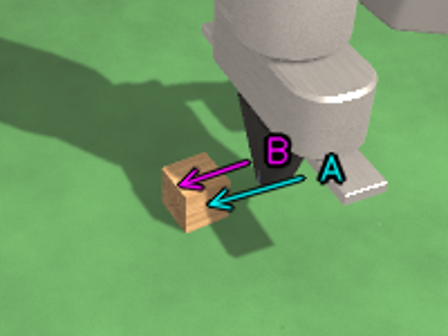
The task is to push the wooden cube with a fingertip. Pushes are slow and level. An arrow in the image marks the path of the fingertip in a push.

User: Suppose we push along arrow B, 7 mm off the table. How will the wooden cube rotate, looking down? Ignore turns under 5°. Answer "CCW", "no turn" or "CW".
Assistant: CCW

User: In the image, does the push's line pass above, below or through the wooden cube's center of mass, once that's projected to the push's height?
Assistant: Above it

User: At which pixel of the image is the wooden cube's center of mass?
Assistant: (195, 192)

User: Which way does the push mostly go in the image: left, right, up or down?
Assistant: left

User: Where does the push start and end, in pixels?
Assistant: From (247, 162) to (181, 185)
